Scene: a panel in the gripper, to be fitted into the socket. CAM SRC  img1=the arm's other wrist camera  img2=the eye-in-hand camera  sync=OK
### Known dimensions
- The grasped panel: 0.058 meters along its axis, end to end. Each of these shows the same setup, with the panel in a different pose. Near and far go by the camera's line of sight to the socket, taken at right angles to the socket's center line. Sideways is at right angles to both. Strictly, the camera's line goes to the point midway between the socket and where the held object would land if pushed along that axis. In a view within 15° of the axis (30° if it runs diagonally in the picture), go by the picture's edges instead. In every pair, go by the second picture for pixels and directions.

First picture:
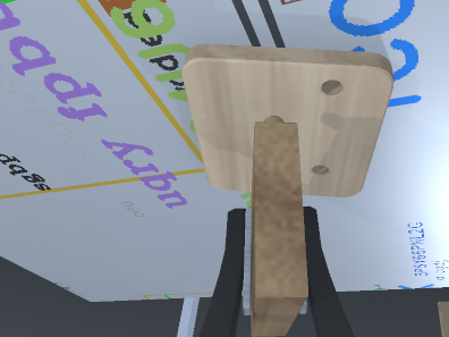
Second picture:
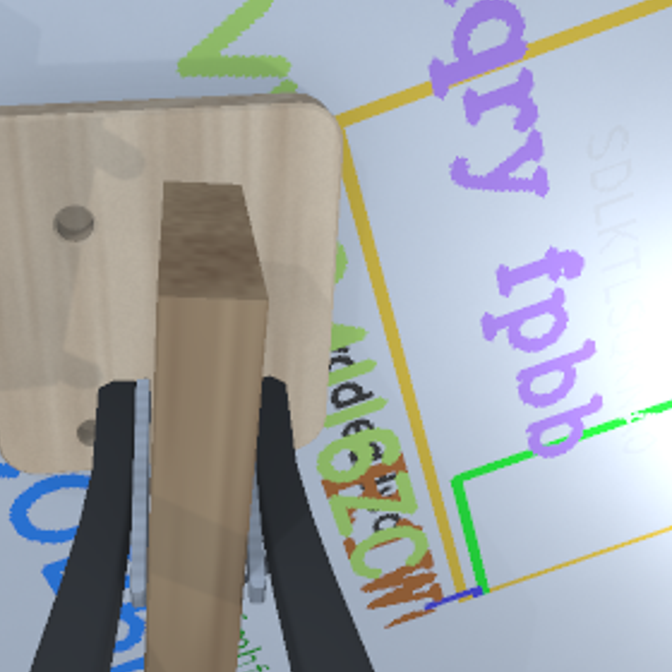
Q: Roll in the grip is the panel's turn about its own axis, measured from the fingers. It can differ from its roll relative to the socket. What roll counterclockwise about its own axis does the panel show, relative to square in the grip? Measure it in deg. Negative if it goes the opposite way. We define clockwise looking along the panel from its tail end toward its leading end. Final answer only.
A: -4.1
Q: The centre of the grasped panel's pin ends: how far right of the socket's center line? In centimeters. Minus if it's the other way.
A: 2.03
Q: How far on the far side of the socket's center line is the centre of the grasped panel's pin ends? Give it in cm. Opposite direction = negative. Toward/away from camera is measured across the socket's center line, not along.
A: -0.21
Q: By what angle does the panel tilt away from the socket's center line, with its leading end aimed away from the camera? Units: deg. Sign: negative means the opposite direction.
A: 6.2
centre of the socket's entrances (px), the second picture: (84, 337)
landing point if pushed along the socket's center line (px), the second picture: (187, 314)
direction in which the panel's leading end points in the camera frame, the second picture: [-0.03, -0.40, 0.92]

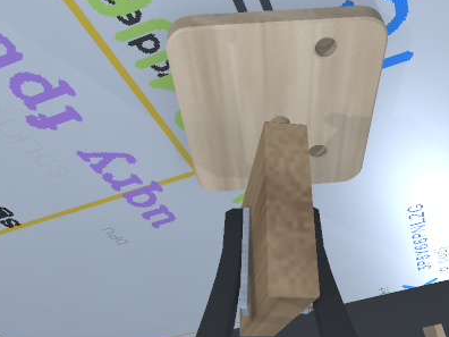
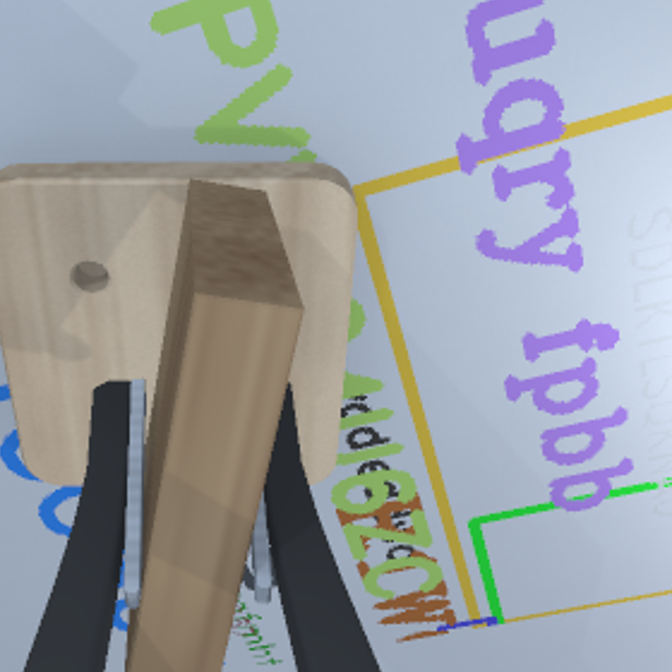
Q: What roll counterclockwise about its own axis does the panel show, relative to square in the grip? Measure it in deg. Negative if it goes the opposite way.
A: -10.7
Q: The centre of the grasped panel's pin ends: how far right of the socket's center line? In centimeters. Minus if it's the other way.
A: 1.75
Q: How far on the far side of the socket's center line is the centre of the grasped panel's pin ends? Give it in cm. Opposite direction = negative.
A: -1.88
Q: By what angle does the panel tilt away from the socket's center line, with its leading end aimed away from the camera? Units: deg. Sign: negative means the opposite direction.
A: 12.8
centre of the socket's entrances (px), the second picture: (101, 374)
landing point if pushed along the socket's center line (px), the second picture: (198, 312)
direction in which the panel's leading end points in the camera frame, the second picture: [-0.03, -0.40, 0.92]

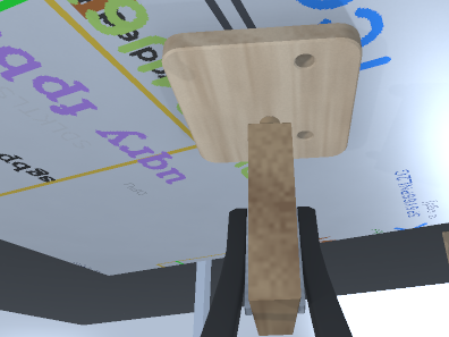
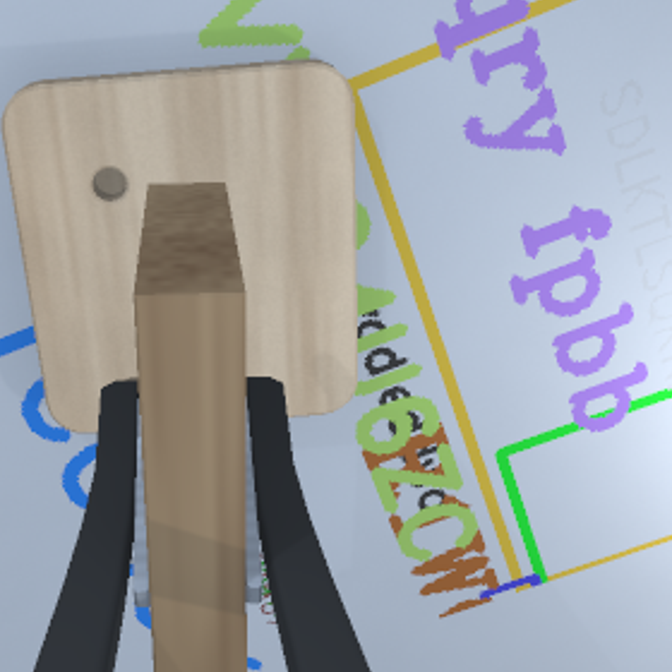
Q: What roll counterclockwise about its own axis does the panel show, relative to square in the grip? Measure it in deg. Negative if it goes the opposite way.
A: 0.0
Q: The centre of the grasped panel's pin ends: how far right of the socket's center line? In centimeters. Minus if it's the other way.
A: 1.42
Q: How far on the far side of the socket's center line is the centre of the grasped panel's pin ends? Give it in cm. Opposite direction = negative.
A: -0.13
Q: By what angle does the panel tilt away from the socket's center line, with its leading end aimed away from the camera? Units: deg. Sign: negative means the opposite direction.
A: 0.0
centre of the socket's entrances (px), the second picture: (122, 294)
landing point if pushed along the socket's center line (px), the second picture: (189, 293)
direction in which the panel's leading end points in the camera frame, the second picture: [-0.03, -0.39, 0.92]

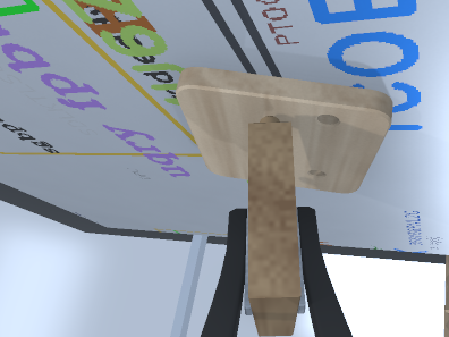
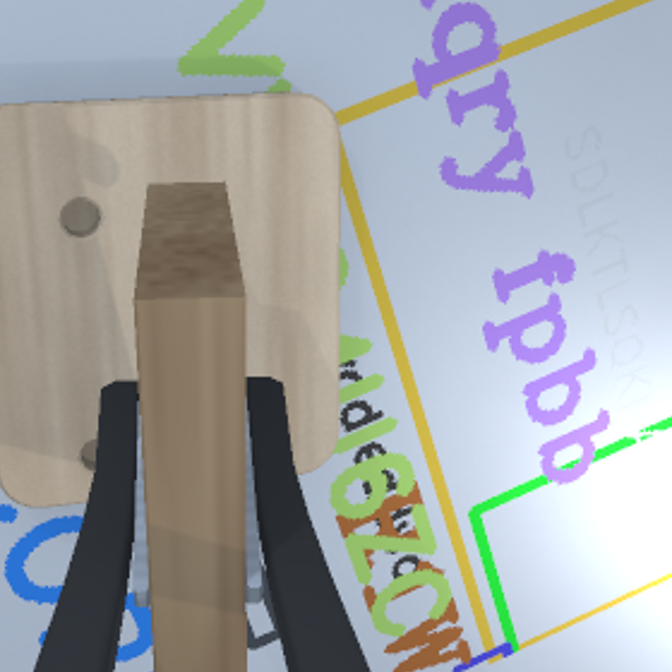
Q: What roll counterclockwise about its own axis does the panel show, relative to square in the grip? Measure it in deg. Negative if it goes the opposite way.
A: 0.0
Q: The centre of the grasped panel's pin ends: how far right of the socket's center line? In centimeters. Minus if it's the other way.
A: 1.70
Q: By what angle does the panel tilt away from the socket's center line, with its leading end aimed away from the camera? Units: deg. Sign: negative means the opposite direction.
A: -3.0
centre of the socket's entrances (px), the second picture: (90, 342)
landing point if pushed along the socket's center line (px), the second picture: (185, 331)
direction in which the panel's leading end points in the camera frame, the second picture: [-0.03, -0.40, 0.92]

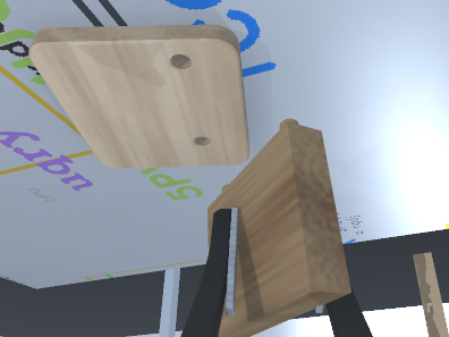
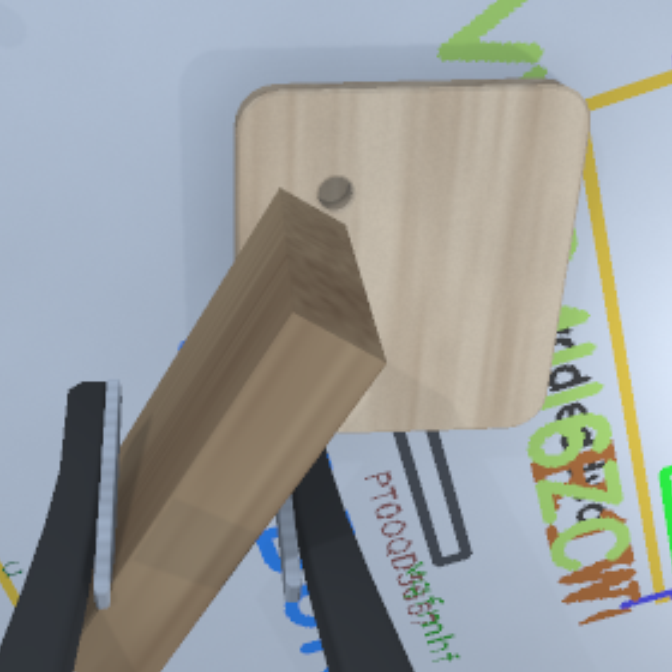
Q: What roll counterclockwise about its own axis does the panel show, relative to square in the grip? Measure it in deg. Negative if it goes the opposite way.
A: -30.4
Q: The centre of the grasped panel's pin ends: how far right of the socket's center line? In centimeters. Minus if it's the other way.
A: -2.27
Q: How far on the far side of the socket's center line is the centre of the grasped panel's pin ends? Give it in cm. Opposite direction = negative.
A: -0.88
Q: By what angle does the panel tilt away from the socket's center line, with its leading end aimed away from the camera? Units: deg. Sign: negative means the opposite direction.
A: 1.8
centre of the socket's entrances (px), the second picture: (330, 301)
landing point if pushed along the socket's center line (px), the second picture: (216, 289)
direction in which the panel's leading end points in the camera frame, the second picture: [0.04, -0.42, 0.91]

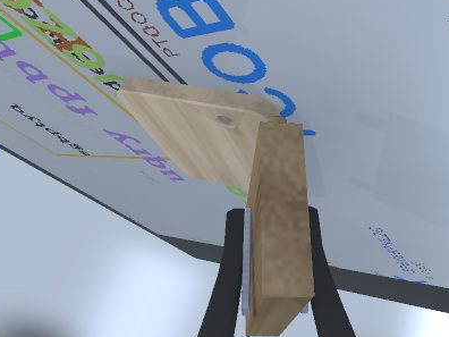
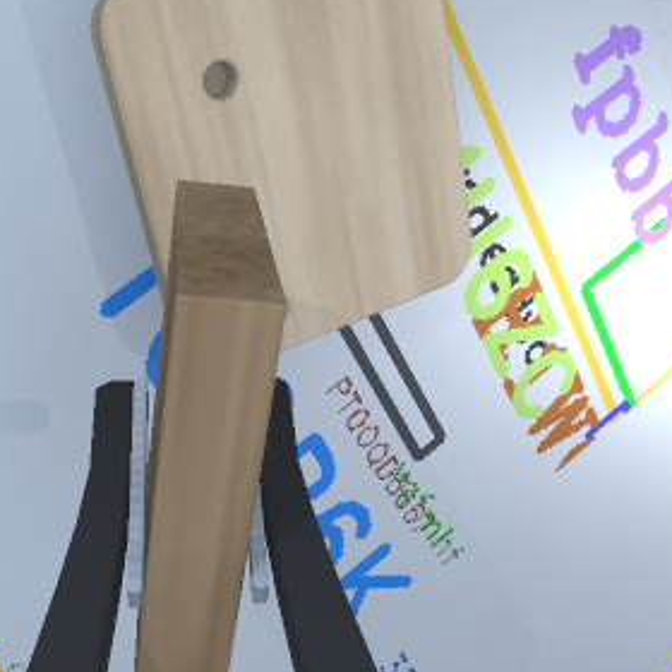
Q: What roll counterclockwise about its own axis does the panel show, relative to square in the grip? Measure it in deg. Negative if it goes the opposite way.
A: -7.5
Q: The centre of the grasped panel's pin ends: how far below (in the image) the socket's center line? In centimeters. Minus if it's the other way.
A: 2.74
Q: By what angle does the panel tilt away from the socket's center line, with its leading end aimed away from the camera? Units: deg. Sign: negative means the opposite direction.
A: 13.8
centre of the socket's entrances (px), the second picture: (248, 201)
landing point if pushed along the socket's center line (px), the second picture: (177, 324)
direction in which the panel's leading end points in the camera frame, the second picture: [-0.03, -0.40, 0.92]
